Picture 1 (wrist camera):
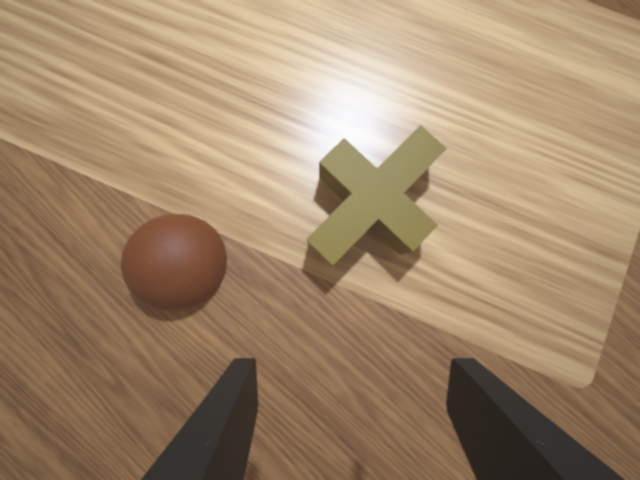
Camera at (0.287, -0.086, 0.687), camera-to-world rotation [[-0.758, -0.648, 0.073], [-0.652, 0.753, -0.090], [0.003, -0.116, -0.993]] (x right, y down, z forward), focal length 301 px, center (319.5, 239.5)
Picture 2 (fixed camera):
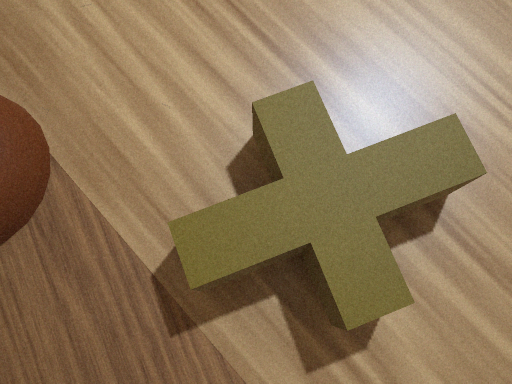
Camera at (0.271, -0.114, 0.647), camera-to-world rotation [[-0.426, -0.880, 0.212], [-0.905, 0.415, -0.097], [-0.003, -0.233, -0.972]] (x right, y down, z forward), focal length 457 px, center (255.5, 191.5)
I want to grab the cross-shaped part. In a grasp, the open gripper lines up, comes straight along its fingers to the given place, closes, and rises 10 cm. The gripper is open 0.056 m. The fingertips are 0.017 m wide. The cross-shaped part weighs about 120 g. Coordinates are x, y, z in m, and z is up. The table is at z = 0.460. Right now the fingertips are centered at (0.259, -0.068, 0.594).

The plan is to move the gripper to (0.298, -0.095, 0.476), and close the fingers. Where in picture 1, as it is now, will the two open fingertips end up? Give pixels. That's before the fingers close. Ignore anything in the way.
(275, 254) and (355, 254)

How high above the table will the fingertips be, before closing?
0.016 m

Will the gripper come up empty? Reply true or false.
true

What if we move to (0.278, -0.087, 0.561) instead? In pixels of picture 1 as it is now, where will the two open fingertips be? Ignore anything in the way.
(268, 287) and (404, 287)

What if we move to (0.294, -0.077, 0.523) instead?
(245, 278) and (349, 279)

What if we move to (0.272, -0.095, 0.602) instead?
(281, 282) and (482, 282)

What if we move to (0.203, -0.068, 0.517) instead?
(365, 403) and (469, 403)

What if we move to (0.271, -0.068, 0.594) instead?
(226, 354) and (415, 354)

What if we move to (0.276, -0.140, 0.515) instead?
(345, 215) and (441, 215)

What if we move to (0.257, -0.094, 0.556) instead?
(319, 307) and (450, 307)

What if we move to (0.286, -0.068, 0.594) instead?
(191, 322) and (378, 322)
